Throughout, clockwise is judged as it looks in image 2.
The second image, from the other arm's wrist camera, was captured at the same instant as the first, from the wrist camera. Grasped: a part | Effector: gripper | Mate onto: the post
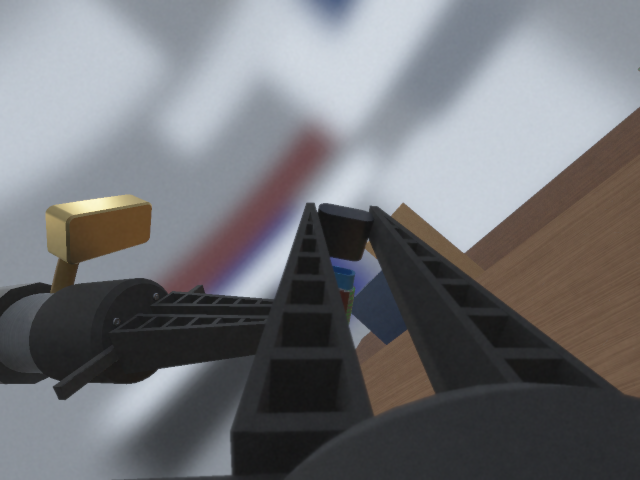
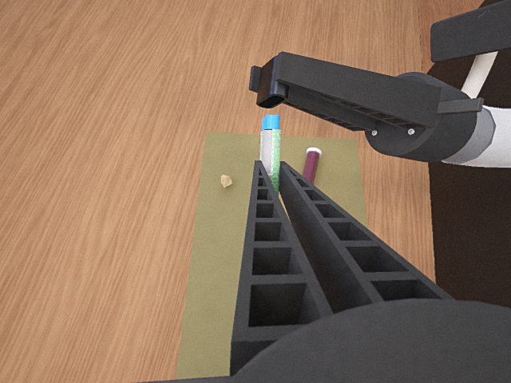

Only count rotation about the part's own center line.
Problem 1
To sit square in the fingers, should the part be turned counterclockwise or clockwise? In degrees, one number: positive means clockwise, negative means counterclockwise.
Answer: 5

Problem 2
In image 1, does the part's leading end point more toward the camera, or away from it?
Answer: away
